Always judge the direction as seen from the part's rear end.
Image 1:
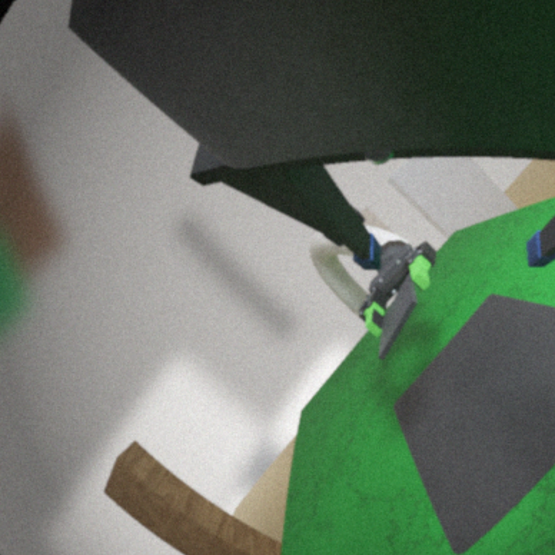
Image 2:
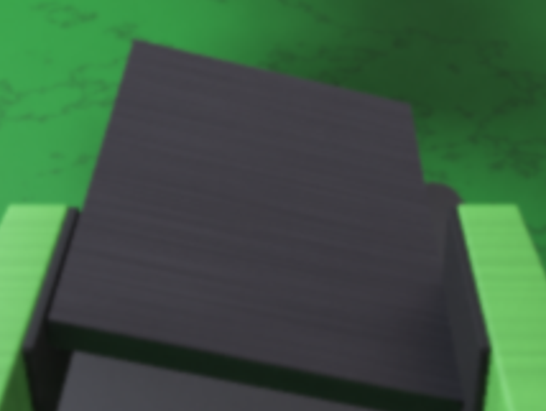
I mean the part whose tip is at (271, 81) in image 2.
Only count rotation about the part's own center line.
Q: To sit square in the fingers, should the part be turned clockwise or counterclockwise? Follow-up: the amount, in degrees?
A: 15 deg counterclockwise
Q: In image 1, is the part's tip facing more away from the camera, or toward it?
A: Toward
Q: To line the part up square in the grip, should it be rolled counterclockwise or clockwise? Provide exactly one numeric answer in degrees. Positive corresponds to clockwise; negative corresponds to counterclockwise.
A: -15
